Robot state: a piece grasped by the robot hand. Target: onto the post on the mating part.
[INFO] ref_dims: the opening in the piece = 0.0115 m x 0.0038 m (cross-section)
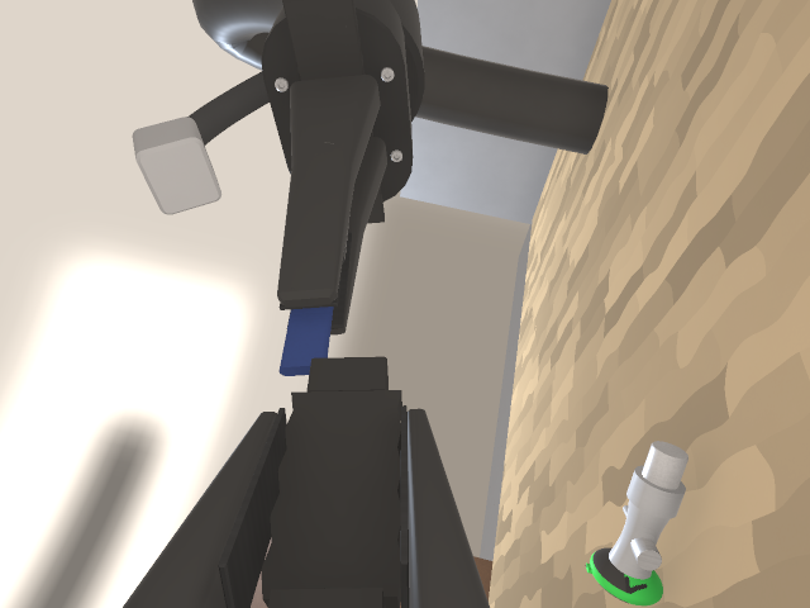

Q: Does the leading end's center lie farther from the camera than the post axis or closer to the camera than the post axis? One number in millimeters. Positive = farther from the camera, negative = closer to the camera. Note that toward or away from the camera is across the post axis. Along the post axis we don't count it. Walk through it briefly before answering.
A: Leading end at [350, 369], post at [302, 370]
Gap along the axis ≈ 0.2 mm
Pushed straight on, it lands at [350, 369]
Its miss has a component of 6.3 px closer to the camera
Scale that way ≈ 2.65 px/mm
Offset = 6.3 / 2.65 = 2.4 mm
Answer: -2.4

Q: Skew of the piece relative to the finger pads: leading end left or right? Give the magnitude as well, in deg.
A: 0 degrees

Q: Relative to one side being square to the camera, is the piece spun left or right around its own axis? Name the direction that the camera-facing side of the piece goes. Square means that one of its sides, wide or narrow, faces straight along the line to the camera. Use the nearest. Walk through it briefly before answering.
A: Across its leading end, its midline runs from [313, 370] to [387, 369]
Square to the camera, that would run from [313, 367] to [387, 372]
So it's rolled about 8° left
Answer: left
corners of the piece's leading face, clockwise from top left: [310, 357], [387, 355], [388, 381], [316, 383]
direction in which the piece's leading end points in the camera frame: [-0.01, -0.70, 0.71]
